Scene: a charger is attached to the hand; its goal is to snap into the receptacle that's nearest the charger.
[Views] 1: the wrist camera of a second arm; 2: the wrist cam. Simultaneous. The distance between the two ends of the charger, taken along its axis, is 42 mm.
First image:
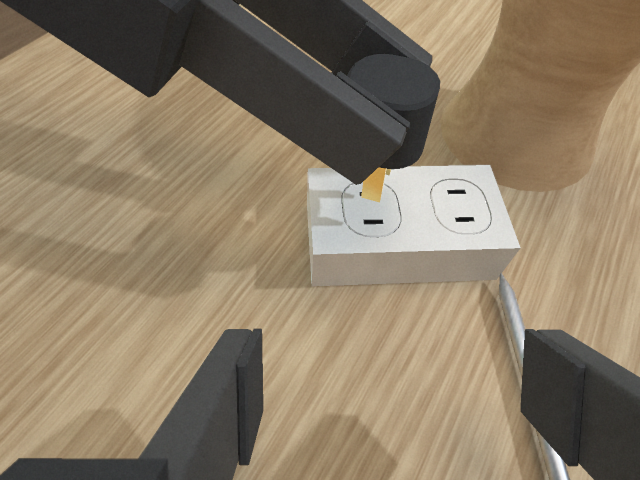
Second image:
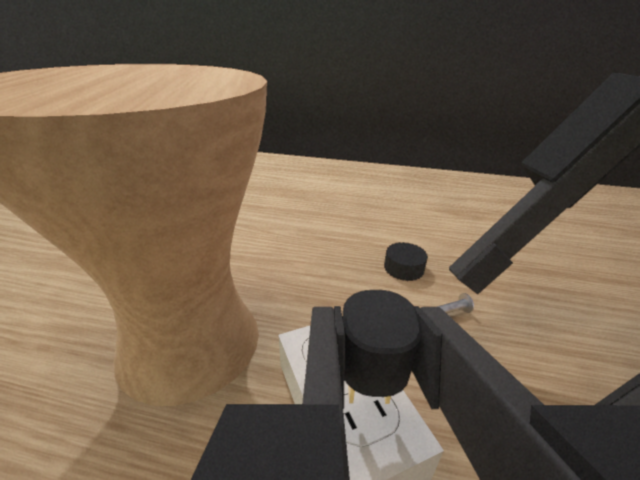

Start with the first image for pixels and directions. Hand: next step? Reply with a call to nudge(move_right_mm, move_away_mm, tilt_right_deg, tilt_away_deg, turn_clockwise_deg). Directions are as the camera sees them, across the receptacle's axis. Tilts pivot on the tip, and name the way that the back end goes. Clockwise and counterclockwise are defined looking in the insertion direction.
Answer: nudge(-0.1, -0.1, 2, -1, -23)
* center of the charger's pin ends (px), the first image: x=376, y=185
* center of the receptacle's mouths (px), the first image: x=371, y=207
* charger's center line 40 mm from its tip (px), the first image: x=392, y=83
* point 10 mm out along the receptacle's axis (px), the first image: x=374, y=189
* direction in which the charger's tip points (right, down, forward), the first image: [-0.01, 0.58, 0.82]
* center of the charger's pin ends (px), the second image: x=368, y=395
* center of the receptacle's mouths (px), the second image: x=365, y=414
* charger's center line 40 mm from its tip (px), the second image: x=380, y=319
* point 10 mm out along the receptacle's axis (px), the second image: x=368, y=398
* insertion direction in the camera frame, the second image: [-0.02, 0.84, 0.54]
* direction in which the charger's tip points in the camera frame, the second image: [-0.01, 0.82, 0.57]
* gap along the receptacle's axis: 1.2 cm
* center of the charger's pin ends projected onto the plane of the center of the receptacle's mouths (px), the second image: x=365, y=414
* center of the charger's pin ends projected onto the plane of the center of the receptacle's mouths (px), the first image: x=371, y=207
